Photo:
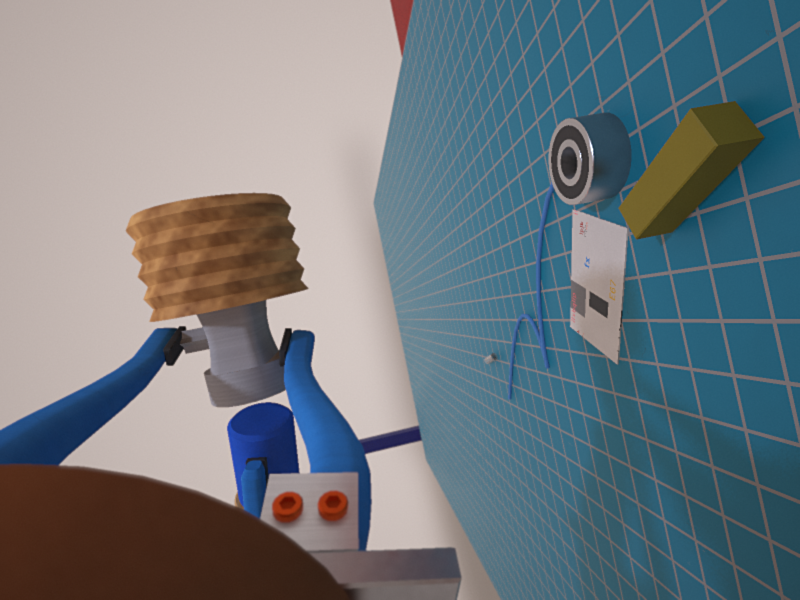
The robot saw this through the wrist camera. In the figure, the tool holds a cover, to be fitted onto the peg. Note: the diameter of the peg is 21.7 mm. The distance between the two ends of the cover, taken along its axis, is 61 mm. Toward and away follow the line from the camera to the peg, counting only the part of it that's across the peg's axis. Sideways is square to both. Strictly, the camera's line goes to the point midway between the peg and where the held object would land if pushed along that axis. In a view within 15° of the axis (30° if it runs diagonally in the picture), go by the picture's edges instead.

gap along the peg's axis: 9.1 mm
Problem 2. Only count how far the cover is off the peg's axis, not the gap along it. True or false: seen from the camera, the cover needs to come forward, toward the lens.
True
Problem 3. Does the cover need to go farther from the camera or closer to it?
Closer to the camera, by 1.9 mm.
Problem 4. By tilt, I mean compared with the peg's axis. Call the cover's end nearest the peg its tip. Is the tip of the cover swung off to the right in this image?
Yes.
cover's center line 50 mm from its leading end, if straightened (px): [233, 245]
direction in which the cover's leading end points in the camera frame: [0.19, 0.98, 0.10]
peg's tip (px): [260, 417]
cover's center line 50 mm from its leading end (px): [219, 244]
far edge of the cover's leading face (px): [254, 383]
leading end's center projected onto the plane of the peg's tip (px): [257, 415]
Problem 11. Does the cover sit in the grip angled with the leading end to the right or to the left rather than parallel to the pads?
right
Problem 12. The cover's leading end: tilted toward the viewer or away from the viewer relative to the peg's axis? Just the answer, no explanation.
toward
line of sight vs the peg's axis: 57 degrees
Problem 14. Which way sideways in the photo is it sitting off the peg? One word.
left
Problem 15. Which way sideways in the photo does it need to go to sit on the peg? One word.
right
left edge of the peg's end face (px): [230, 424]
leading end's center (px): [254, 392]
